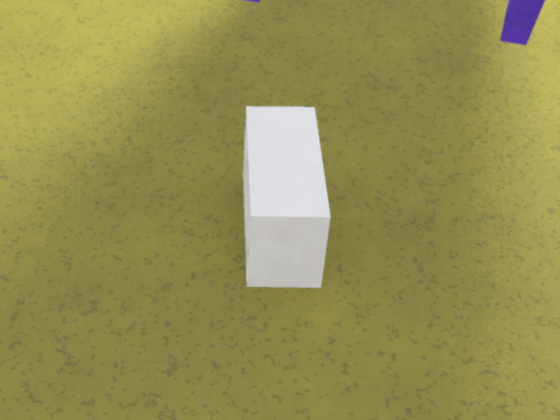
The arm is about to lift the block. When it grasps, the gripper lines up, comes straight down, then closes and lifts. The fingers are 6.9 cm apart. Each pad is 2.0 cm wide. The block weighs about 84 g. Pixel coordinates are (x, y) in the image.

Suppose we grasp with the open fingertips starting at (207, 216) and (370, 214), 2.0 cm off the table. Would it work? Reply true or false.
true
